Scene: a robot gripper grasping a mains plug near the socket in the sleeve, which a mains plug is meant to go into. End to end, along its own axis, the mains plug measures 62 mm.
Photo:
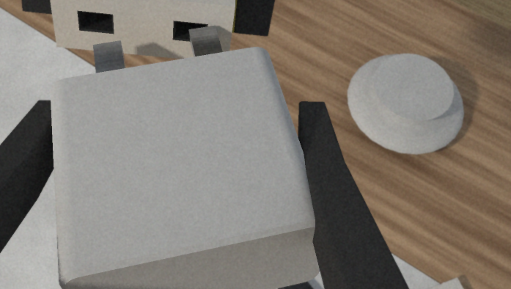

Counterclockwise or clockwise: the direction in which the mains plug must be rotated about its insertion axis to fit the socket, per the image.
clockwise
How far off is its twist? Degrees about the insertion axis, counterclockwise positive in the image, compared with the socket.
+8
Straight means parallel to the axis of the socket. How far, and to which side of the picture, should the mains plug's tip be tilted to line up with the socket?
14° to the right
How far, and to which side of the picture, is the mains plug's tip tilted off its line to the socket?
14° to the left
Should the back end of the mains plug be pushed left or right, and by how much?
Left, 14°
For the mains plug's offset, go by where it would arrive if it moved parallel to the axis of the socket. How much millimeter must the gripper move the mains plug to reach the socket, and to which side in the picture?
3.3 mm to the left
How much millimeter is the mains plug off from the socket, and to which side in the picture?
3.3 mm to the right
